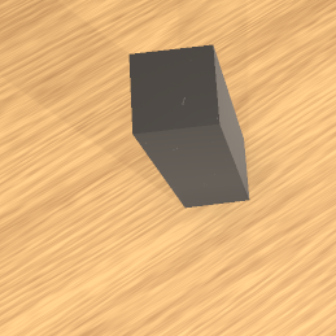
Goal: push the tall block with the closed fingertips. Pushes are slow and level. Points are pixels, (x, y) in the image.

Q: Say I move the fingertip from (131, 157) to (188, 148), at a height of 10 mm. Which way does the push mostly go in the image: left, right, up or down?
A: right

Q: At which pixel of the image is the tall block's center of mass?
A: (197, 137)

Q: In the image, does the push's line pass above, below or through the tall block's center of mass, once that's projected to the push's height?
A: Above it

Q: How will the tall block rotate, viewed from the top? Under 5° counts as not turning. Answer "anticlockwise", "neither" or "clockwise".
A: clockwise
